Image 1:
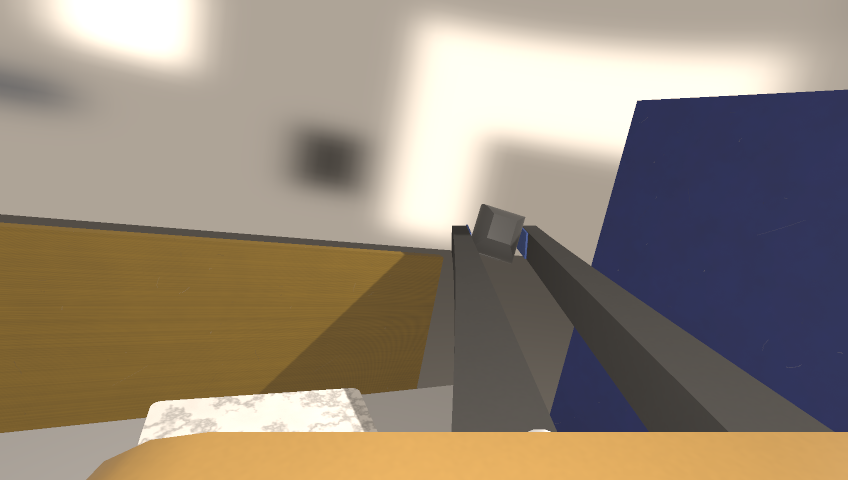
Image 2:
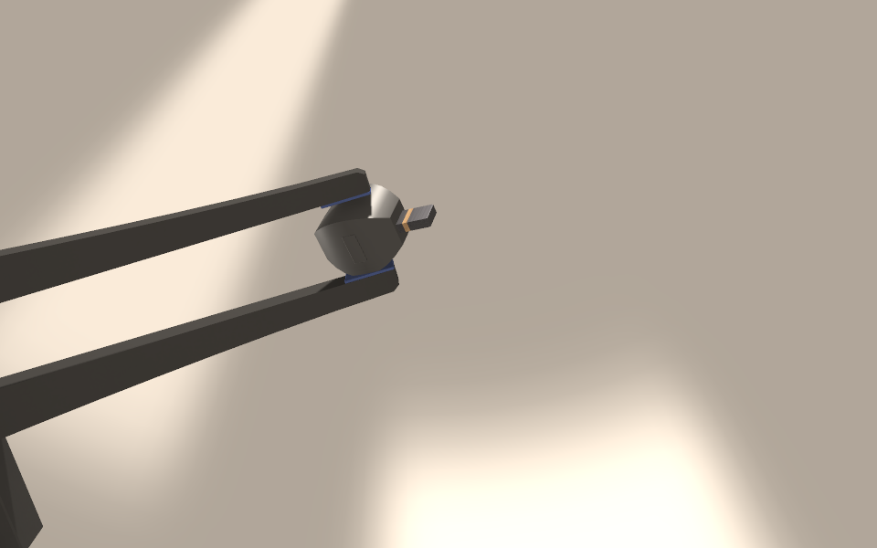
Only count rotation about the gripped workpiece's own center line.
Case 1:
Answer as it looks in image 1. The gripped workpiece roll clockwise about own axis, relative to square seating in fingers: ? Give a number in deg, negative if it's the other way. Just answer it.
18
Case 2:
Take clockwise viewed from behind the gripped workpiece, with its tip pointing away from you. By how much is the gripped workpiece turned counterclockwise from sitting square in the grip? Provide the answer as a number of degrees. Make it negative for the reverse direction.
-18
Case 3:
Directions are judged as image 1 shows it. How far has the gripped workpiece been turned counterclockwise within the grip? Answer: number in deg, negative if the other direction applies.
-18
